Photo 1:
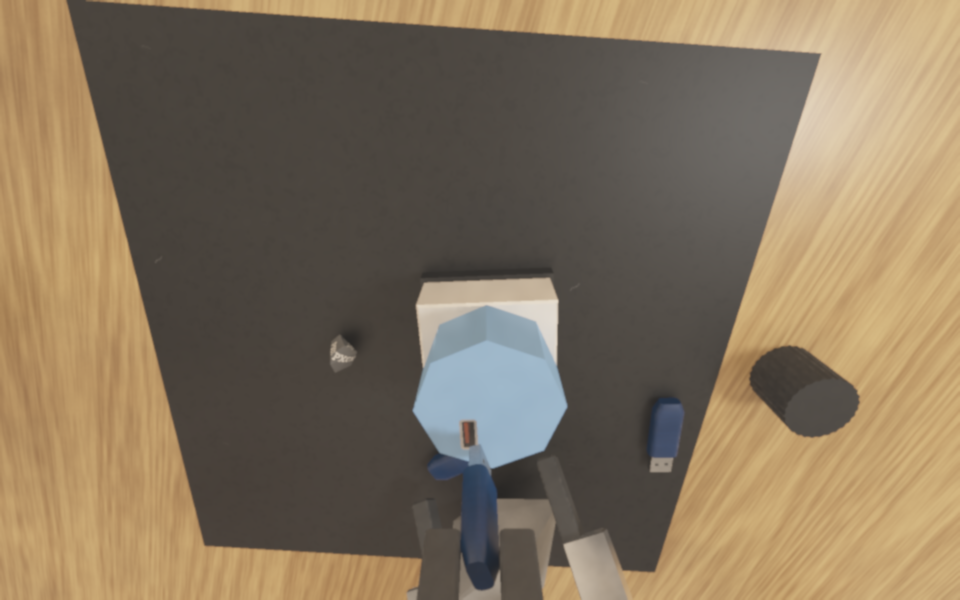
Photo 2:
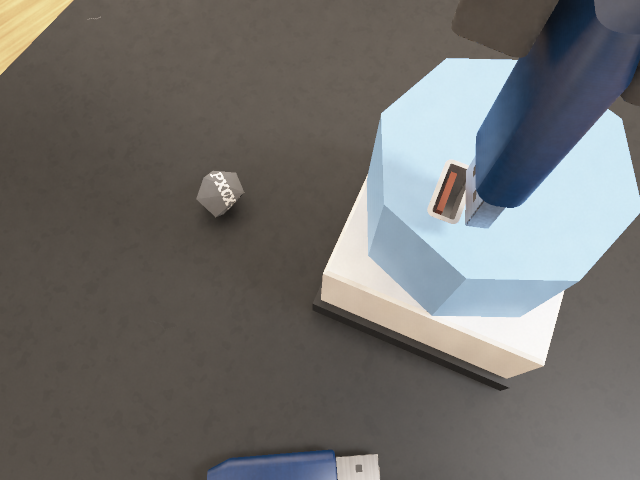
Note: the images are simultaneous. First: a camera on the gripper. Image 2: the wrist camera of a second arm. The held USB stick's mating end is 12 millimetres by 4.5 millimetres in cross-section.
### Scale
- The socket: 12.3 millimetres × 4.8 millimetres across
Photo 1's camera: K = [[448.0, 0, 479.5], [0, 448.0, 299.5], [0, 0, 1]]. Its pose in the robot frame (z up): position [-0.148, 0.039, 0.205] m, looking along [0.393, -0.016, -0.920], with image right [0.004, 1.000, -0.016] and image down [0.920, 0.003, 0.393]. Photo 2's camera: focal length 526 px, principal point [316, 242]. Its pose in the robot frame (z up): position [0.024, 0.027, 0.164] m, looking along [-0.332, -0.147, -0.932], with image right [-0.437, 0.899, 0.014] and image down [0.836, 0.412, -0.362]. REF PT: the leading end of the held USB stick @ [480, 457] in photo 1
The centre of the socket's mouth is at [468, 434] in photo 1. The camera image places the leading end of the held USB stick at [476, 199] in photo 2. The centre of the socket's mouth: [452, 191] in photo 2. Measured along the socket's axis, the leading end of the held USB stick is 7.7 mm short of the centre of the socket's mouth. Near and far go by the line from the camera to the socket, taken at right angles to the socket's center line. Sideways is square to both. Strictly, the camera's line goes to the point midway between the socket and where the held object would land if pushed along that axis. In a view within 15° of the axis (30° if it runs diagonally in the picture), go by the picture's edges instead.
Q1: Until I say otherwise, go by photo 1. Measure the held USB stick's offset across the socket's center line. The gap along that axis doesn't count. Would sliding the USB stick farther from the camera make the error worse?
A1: Yes

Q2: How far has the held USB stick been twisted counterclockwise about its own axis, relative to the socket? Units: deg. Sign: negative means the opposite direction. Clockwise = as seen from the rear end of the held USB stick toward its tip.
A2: 16

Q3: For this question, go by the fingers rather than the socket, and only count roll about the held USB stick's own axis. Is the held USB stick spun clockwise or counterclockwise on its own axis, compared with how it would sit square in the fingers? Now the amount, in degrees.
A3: counterclockwise, 19°

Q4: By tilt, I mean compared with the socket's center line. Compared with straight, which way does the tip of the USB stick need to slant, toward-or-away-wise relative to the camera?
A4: Toward the camera

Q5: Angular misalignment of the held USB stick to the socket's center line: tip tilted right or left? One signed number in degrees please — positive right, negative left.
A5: -1
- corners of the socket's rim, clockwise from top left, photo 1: [461, 421], [474, 421], [475, 447], [463, 447]
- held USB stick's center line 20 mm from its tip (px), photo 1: [480, 499]
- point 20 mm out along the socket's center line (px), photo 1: [466, 473]
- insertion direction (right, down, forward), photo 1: [0.02, -0.39, 0.92]
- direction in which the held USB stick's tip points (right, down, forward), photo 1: [0.00, -0.36, 0.93]
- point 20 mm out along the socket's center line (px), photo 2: [481, 138]
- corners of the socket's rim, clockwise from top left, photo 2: [450, 163], [472, 171], [454, 220], [431, 211]
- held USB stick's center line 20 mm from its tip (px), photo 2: [519, 139]
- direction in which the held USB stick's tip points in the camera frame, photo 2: [-0.04, 0.39, 0.92]
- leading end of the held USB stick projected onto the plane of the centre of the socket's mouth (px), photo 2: [465, 216]
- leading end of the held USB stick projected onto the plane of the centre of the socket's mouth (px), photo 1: [480, 443]

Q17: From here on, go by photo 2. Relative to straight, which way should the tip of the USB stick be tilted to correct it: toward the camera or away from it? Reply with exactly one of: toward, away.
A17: away

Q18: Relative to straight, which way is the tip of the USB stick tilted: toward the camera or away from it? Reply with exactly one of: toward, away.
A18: toward
